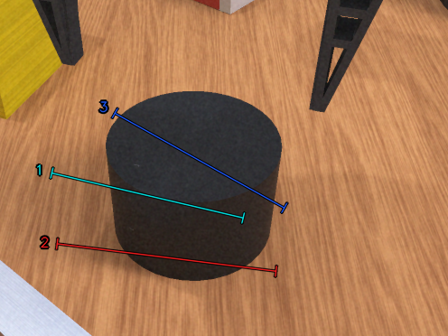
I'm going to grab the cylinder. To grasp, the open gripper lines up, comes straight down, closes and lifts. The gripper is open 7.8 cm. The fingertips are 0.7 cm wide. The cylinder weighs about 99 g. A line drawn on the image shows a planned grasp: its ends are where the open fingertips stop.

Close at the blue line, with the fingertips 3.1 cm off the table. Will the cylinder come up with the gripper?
Yes.
